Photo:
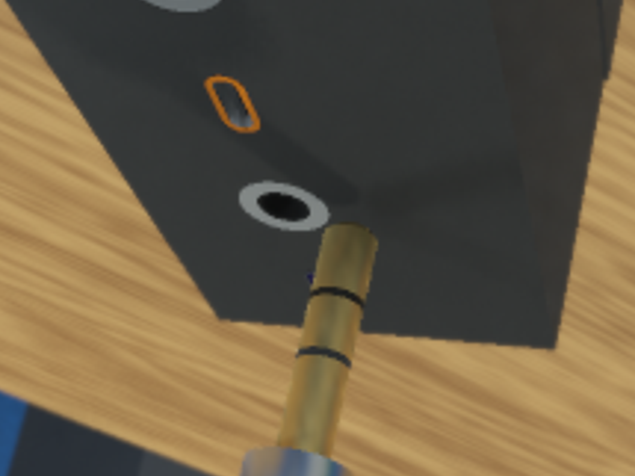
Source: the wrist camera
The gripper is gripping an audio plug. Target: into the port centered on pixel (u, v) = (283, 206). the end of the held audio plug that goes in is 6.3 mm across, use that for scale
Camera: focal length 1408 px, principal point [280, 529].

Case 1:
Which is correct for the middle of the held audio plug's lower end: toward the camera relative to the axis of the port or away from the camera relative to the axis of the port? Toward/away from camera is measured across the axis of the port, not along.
toward
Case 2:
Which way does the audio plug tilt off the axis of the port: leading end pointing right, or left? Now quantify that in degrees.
0.3 deg left
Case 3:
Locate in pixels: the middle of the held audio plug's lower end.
[352, 231]
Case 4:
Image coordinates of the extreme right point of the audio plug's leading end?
[370, 235]
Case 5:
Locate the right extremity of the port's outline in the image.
[310, 213]
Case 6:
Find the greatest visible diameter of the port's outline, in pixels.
55
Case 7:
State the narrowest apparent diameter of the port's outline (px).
26
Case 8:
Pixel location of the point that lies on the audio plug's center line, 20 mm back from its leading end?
[317, 387]
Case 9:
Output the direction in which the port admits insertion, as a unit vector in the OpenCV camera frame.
[0.22, -0.94, 0.26]
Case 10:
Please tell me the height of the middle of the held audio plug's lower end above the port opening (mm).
3.0
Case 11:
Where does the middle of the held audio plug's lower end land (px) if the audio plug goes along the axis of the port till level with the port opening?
[357, 208]
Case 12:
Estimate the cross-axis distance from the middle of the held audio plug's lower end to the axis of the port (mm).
9.4
